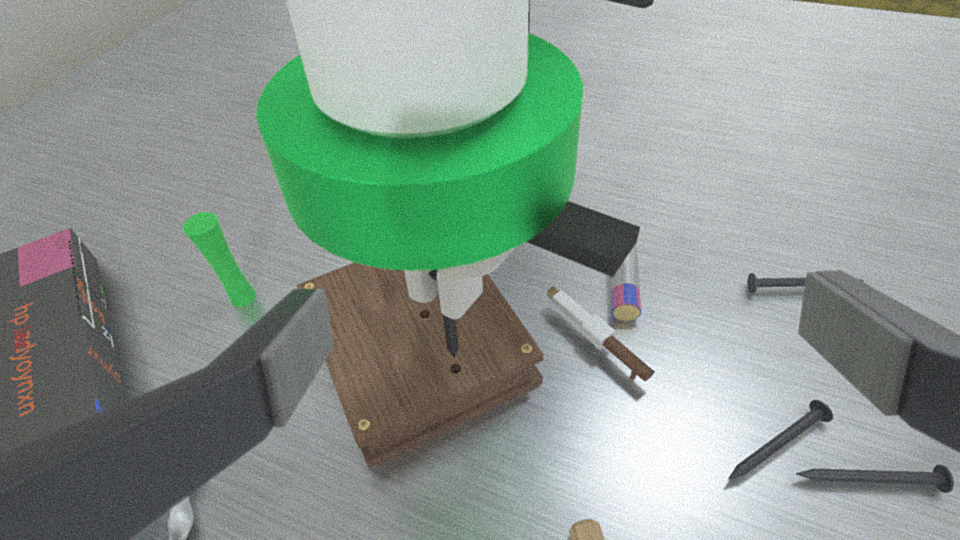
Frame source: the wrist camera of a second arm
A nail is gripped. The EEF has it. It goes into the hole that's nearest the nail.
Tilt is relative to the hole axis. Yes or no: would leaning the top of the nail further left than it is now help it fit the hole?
yes
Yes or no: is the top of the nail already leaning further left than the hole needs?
no
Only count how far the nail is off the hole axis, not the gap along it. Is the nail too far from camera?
No
